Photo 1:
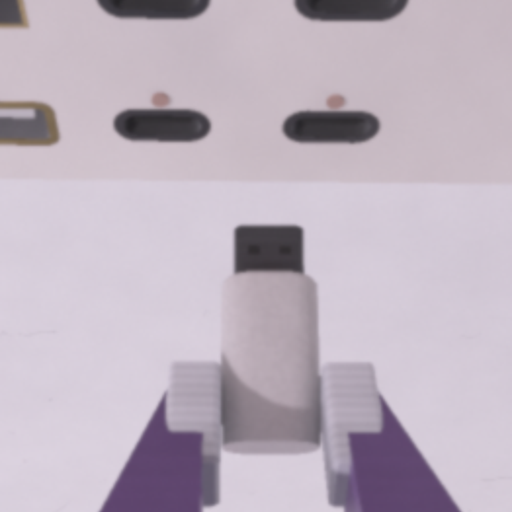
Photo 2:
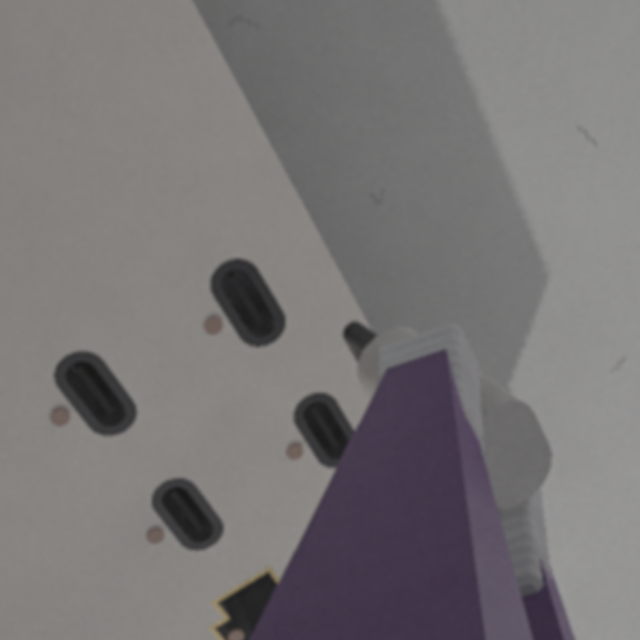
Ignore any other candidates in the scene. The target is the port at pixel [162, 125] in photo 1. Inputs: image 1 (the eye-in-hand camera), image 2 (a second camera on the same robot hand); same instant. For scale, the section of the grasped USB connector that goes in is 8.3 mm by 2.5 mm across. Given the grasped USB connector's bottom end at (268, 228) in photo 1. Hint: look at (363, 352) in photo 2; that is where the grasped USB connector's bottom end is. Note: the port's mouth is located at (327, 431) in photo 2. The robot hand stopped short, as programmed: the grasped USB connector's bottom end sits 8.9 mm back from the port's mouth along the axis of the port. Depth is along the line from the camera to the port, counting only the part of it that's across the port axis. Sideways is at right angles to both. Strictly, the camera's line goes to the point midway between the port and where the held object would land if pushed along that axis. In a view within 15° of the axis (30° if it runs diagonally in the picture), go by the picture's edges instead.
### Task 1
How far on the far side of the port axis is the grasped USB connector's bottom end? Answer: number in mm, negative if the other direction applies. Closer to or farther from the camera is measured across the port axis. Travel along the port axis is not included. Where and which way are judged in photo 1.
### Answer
8
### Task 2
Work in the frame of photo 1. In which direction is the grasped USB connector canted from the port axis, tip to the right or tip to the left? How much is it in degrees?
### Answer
0°
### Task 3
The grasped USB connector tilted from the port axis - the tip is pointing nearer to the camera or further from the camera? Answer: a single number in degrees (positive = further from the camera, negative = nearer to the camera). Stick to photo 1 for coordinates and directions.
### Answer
-11
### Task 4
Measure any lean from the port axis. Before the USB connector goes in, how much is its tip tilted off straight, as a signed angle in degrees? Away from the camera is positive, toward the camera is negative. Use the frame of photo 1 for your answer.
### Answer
-11°
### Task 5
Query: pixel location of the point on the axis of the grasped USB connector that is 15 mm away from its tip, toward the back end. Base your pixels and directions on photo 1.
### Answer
(269, 348)
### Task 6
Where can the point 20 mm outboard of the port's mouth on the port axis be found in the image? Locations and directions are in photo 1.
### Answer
(156, 270)
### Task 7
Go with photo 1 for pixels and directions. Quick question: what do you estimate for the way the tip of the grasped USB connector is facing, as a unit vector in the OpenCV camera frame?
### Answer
[0.00, -0.96, 0.27]
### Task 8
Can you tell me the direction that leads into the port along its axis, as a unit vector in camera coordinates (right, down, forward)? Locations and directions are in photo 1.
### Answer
[0.00, -0.89, 0.45]
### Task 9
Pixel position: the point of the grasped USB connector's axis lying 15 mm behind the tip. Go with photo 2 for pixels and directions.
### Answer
(439, 405)
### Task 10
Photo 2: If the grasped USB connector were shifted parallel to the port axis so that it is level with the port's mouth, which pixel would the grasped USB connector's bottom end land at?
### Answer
(338, 316)
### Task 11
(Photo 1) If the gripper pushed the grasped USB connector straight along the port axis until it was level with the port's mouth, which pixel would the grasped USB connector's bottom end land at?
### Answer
(267, 168)
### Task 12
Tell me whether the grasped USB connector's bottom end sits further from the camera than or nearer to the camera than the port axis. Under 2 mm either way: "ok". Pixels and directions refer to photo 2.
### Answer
nearer
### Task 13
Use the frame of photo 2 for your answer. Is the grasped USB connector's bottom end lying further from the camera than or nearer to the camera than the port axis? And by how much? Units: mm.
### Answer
12 mm nearer
